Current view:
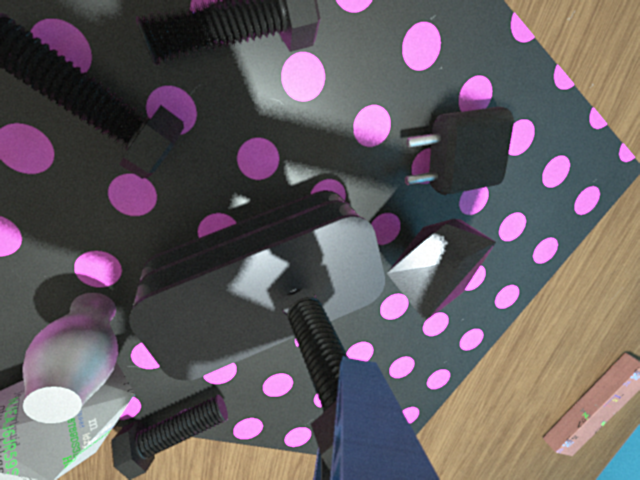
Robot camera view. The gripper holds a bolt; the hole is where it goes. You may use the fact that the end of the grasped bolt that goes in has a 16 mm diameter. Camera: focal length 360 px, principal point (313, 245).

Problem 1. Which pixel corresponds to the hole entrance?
(299, 303)

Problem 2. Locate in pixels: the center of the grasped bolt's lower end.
(304, 310)

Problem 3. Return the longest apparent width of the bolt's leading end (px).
34

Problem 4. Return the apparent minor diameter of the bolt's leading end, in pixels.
23

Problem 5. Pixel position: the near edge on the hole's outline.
(293, 290)

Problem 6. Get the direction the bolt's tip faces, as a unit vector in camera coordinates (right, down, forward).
[-0.32, -0.55, 0.77]

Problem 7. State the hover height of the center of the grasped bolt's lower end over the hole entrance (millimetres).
9

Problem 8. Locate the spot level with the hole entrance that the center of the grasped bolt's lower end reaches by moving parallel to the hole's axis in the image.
(299, 297)

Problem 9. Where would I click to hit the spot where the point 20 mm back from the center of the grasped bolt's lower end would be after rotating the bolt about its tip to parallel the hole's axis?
(317, 341)

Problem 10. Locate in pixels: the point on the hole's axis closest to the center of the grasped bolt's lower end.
(304, 316)

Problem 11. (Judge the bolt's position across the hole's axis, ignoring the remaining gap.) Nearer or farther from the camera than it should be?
nearer

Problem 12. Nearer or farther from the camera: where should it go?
farther

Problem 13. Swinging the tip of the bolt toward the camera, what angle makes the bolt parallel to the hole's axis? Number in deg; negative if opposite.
-9

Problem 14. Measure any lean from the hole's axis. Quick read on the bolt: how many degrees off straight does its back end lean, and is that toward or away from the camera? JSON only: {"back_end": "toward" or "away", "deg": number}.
{"back_end": "away", "deg": 9}

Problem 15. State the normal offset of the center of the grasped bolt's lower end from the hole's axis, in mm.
3
